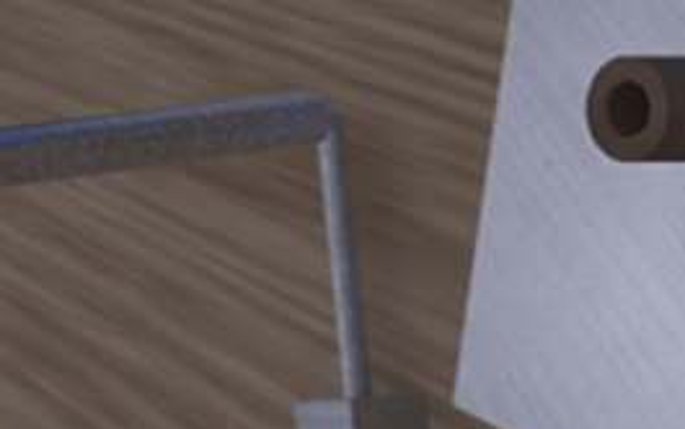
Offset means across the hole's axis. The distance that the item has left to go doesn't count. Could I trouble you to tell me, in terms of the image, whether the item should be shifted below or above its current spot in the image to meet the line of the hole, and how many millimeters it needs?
Above, 1 mm
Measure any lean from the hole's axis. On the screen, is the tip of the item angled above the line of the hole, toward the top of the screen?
Yes
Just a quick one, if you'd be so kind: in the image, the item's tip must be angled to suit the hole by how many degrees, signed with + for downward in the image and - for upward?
+5°
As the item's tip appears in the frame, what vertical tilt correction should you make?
Tip tilted down
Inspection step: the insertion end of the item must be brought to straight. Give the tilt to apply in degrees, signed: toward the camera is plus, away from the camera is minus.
11°
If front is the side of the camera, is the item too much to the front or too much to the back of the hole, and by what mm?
Too much to the back, 1 mm.
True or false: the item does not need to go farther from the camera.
True
